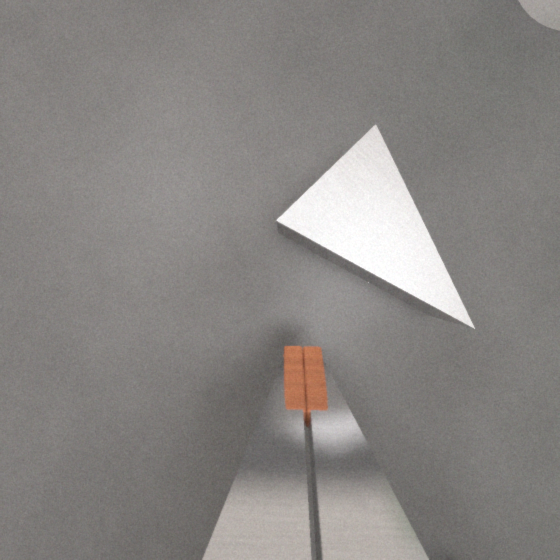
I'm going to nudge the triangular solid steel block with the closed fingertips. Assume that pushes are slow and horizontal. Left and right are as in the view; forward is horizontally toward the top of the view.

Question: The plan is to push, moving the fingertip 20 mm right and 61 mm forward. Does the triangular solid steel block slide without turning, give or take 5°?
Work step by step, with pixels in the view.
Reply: The push goes from (302, 354) to (345, 223).
In the view, it goes mostly up.
The center of mass is at (363, 231). Projected to the push's height, it's at (372, 226).
The push's line passes left of the center of mass.
Pushing up, left of the center of mass, turns it clockwise.
Answer: No.

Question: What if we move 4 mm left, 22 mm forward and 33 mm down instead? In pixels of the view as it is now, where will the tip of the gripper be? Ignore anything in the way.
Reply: (290, 300)

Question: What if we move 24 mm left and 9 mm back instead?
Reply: (251, 373)

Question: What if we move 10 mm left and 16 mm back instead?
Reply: (281, 388)

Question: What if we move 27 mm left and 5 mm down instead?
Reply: (245, 350)

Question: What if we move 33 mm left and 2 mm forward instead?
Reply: (232, 348)

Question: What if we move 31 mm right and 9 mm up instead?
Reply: (373, 359)
